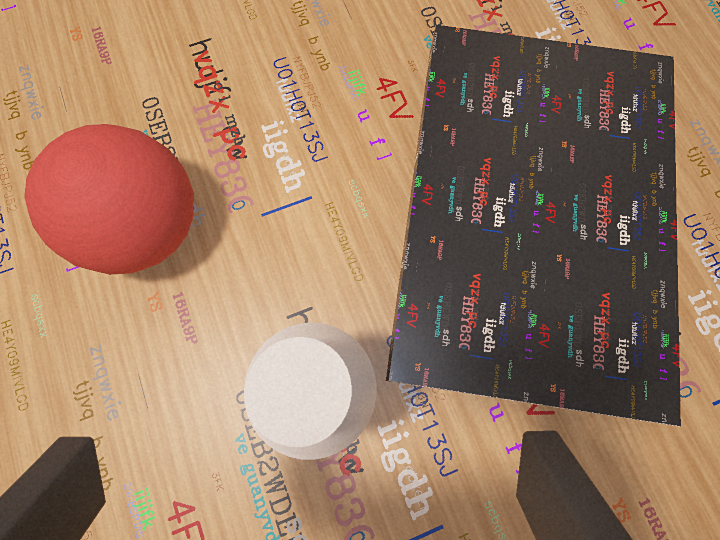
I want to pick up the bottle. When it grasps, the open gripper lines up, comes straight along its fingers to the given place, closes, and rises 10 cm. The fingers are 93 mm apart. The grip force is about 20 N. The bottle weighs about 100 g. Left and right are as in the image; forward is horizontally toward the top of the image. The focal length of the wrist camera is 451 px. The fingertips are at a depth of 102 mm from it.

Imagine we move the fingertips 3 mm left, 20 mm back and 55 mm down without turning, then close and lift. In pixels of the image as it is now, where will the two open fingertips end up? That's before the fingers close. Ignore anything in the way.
[175, 503] and [455, 499]

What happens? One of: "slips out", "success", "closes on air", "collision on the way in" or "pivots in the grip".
closes on air

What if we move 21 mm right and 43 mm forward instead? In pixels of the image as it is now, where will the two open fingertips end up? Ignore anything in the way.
[211, 281] and [585, 278]

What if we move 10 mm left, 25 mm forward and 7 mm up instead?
[58, 352] and [476, 348]
